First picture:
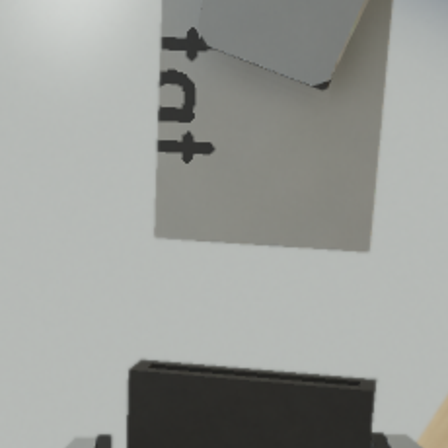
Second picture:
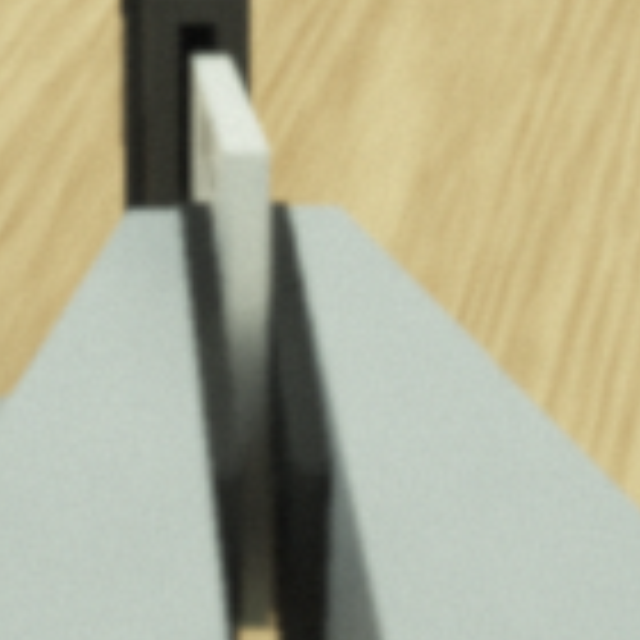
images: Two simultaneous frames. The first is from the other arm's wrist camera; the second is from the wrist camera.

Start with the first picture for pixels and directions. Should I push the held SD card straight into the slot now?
Yes. It's lined up and straight, so slide it straight in.
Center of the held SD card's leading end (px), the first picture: (261, 244)
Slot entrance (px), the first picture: (253, 374)
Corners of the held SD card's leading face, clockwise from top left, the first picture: (153, 238), (158, 236), (370, 250), (369, 252)
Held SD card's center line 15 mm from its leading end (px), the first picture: (270, 103)
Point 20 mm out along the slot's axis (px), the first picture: (264, 196)
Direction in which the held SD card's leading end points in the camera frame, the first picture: [-0.05, 0.96, 0.29]
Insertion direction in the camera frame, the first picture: [-0.05, 0.96, 0.29]
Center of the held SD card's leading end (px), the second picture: (212, 252)
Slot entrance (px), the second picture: (198, 205)
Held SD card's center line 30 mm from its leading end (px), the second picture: (246, 386)
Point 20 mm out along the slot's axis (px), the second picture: (216, 272)
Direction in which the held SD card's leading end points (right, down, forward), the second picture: [-0.01, -0.21, 0.98]
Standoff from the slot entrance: 14.8 mm
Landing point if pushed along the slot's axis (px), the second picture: (199, 204)
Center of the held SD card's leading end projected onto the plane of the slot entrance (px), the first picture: (253, 374)

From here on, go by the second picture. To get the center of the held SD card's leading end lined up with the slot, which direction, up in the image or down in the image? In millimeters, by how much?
0.0 mm
